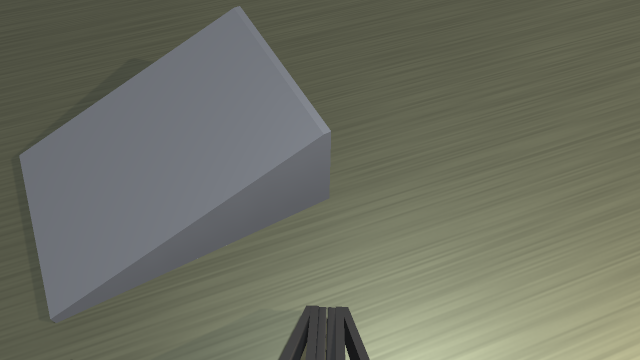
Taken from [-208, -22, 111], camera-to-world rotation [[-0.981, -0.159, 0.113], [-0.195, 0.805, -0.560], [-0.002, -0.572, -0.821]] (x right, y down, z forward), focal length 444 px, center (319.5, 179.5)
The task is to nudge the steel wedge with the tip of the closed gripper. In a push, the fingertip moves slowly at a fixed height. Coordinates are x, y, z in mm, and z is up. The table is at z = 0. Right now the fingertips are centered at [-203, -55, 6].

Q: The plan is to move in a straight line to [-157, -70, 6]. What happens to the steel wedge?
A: It slides, and turns clockwise by about 15° (seen from above).
